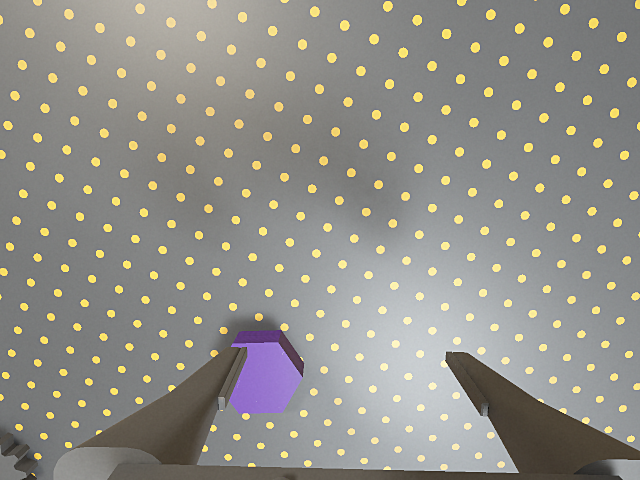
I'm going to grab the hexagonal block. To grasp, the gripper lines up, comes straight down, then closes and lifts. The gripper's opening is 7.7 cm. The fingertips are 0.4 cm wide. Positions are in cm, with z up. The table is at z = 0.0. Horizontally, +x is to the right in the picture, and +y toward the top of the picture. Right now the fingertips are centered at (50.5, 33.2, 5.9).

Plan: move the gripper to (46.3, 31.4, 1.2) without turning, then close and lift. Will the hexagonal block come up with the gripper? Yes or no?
No

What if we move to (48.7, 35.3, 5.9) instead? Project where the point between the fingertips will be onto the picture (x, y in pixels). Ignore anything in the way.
(299, 301)

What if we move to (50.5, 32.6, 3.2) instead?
(342, 335)
